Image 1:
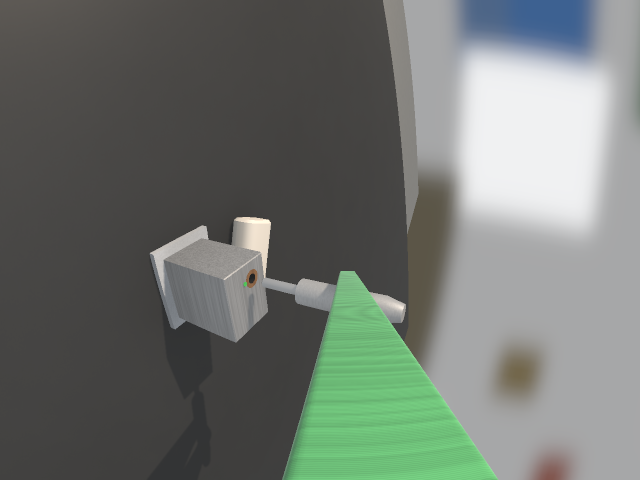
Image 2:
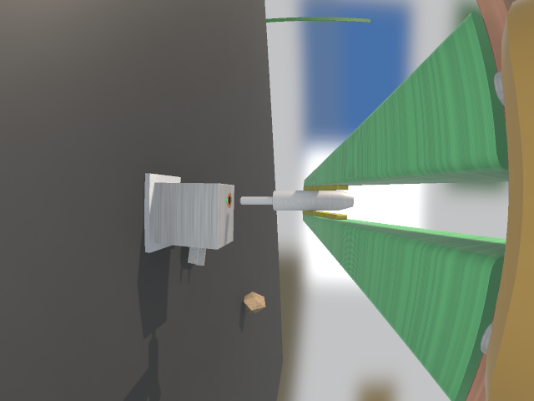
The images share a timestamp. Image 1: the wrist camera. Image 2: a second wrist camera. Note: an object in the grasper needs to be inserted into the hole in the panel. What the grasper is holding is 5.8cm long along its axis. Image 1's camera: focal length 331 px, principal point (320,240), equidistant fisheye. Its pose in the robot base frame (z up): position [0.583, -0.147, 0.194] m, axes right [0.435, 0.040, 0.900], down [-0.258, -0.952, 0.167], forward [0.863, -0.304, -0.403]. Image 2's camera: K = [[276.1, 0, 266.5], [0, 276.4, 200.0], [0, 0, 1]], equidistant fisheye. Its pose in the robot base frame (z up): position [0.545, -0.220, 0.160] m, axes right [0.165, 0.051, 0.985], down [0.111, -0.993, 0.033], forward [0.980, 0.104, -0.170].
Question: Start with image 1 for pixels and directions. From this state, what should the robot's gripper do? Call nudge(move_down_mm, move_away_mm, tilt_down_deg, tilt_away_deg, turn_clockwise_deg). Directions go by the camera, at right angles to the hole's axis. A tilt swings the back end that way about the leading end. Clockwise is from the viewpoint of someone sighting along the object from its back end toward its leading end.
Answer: nudge(-0.1, 0.1, 1, 2, 0)
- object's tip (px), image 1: (263,282)
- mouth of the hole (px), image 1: (251,278)
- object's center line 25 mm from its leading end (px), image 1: (317,294)
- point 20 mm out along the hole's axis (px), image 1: (292,289)
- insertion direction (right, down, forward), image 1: [-0.90, -0.17, 0.40]
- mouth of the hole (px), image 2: (229,200)
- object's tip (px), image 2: (240,200)
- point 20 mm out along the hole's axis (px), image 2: (266,201)
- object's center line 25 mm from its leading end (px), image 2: (287,200)
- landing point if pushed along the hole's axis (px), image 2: (229,200)
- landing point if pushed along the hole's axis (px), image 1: (251,278)
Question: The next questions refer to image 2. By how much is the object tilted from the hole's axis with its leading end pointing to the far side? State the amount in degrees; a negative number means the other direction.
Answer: 1
